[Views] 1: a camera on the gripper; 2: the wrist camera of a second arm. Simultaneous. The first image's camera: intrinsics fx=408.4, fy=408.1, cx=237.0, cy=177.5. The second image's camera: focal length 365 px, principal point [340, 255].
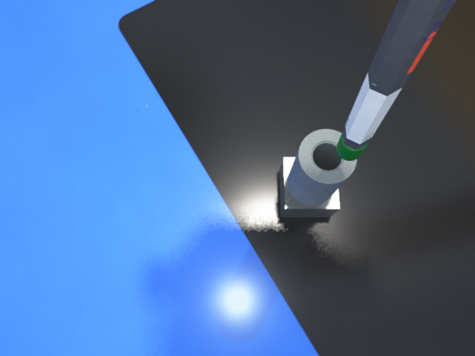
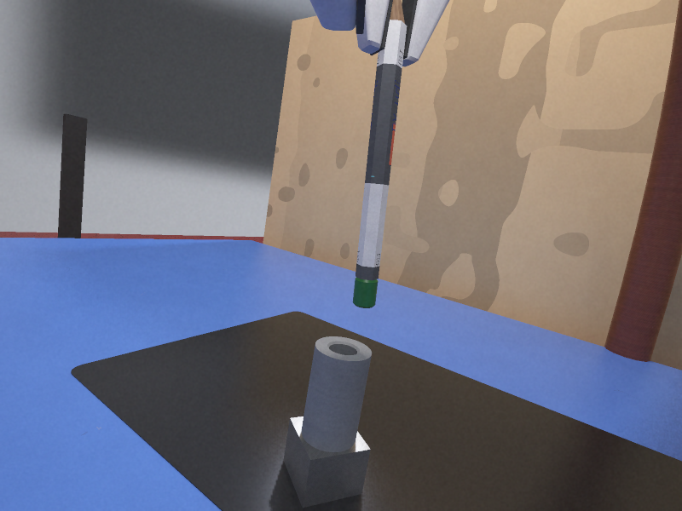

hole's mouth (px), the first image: [327, 155]
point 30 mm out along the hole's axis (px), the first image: [344, 129]
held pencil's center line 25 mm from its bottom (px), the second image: [369, 250]
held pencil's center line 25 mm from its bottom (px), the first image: [362, 123]

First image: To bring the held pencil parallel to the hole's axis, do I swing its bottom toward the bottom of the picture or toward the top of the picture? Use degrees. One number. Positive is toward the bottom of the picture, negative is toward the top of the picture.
-0.5

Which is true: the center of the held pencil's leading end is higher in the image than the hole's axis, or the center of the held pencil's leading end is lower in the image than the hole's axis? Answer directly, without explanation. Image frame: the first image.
lower

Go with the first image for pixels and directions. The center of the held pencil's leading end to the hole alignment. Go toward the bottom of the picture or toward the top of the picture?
up

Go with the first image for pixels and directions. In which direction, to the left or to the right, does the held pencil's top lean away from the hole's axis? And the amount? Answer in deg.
4.2 deg left

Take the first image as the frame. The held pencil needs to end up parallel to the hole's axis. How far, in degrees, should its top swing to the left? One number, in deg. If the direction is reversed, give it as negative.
-4.2
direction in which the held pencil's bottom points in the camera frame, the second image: [-0.09, 0.98, 0.17]
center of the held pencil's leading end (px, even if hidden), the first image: [348, 149]
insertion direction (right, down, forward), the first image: [0.00, 0.29, 0.96]
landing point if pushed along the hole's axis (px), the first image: [335, 167]
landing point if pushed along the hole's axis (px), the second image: [355, 353]

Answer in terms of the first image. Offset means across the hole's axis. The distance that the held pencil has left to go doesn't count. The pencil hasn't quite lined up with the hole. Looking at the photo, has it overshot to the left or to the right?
It has overshot to the right.

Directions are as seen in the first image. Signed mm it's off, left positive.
-3 mm
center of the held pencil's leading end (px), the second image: [363, 305]
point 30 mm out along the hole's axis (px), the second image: [354, 285]
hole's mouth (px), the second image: [343, 347]
